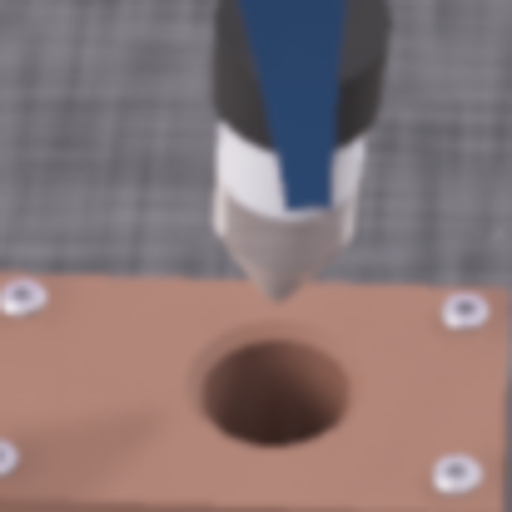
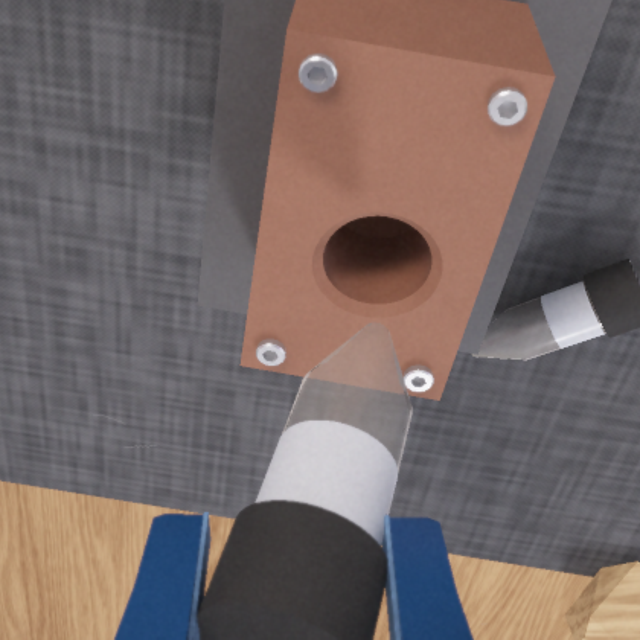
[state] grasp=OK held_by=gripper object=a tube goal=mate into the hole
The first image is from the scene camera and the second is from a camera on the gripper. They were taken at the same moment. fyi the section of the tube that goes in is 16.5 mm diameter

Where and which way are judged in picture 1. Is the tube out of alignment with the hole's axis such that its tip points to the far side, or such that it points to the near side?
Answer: Far side

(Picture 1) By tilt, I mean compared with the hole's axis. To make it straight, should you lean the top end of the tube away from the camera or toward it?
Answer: away

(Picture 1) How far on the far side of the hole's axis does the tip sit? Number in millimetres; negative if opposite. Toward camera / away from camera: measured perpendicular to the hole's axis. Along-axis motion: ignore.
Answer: 0

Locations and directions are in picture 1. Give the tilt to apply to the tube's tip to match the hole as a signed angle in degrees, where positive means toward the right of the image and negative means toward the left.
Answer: +4.4°
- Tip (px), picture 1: (277, 288)
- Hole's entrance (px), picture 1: (275, 383)
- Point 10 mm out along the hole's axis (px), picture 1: (273, 327)
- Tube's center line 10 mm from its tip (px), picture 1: (282, 240)
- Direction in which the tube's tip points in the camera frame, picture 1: [-0.06, 0.63, 0.78]
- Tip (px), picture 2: (377, 332)
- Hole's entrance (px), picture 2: (376, 267)
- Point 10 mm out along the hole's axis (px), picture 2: (375, 303)
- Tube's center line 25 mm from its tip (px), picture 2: (338, 457)
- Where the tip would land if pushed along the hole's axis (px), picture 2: (379, 271)
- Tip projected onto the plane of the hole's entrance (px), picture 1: (281, 380)

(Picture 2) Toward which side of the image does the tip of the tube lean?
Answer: Right

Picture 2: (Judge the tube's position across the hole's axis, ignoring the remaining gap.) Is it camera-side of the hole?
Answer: No.
